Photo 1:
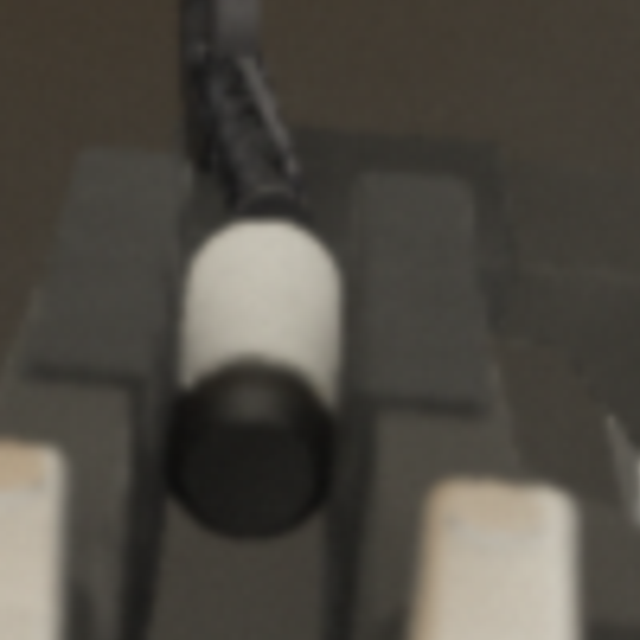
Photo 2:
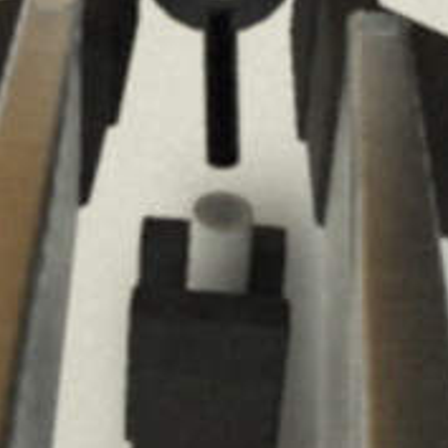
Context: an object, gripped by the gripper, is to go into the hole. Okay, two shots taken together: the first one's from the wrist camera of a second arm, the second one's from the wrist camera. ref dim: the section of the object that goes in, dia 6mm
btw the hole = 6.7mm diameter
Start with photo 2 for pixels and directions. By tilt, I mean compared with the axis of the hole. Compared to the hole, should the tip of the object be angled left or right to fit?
Left.
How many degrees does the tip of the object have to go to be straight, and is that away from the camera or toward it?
10°, away from the camera
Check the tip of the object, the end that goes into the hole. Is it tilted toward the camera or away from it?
Toward the camera
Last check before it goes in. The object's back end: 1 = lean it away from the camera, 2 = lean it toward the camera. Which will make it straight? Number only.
2
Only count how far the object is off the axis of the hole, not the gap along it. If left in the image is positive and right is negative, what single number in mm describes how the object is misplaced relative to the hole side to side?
+1 mm
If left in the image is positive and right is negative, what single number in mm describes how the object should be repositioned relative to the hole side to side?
-1 mm
